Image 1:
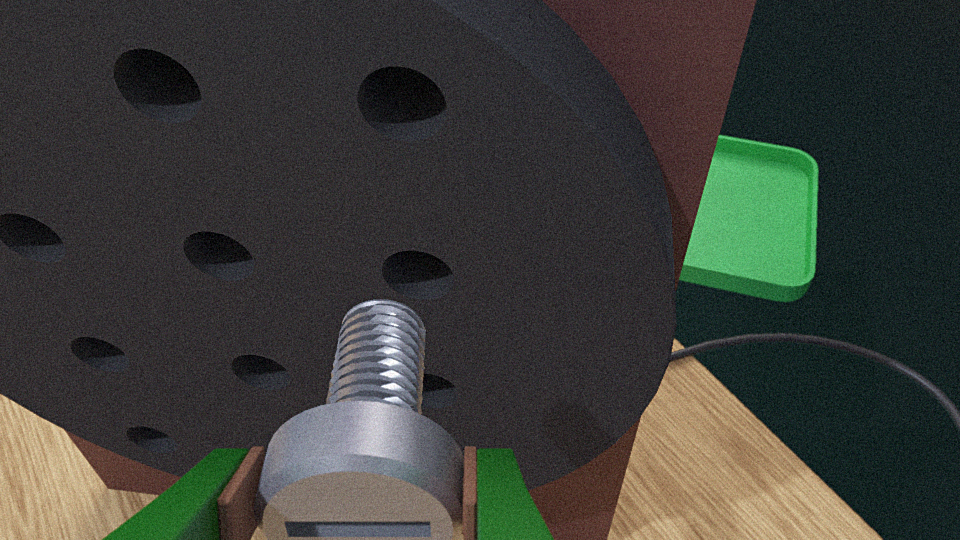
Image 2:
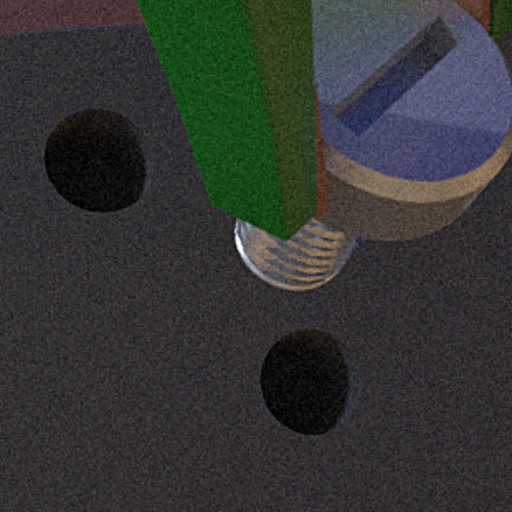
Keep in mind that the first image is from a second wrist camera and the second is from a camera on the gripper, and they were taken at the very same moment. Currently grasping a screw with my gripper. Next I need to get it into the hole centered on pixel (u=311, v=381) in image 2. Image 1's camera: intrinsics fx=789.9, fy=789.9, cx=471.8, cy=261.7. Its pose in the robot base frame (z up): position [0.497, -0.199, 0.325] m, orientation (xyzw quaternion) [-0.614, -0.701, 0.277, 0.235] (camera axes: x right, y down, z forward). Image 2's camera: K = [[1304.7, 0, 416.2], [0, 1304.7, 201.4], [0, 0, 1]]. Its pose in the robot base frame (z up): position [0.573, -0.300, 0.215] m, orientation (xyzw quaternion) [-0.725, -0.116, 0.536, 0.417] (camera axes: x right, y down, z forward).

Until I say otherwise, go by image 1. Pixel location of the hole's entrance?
(417, 275)

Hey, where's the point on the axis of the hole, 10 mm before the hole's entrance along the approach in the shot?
(409, 309)

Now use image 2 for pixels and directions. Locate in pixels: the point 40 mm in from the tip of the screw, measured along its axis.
(395, 80)

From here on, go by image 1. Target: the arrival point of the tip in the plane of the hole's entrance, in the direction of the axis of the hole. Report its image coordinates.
(414, 215)

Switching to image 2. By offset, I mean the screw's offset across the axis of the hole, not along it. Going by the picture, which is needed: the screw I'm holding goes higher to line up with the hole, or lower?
lower

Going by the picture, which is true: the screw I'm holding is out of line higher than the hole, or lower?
higher

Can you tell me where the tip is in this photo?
(289, 240)

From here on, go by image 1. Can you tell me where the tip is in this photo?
(383, 328)

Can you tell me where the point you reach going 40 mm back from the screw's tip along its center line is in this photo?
(359, 519)

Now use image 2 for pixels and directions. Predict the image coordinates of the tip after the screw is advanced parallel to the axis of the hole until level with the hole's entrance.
(228, 290)

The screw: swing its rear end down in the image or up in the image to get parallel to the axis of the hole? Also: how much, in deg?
Down, 12°

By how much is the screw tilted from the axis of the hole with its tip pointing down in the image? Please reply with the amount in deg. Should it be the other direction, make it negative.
+12

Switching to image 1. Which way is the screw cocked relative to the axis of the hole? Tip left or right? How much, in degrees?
Left, 6°
